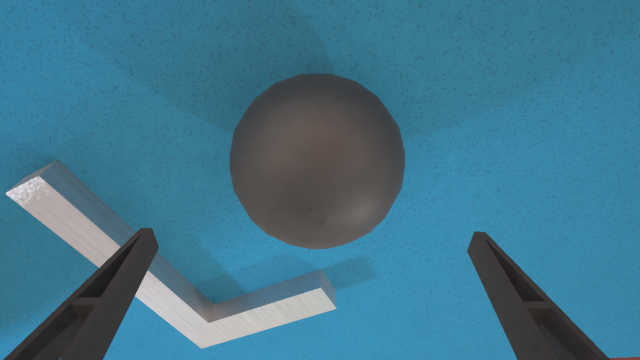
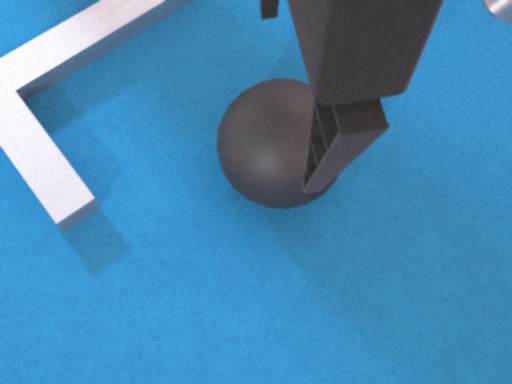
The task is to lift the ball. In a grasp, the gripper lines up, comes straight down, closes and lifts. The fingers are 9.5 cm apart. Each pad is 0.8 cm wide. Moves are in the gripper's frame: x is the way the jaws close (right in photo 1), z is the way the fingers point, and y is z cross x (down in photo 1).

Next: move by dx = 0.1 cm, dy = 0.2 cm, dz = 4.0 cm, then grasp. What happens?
It's held firmly, and lifts cleanly.

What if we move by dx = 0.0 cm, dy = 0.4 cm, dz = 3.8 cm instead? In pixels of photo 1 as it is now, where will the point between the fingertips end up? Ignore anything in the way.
(315, 179)

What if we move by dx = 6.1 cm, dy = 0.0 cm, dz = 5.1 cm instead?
(457, 156)

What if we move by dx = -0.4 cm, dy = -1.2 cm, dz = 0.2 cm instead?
(299, 205)

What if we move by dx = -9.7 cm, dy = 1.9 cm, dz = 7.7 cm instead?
(126, 158)
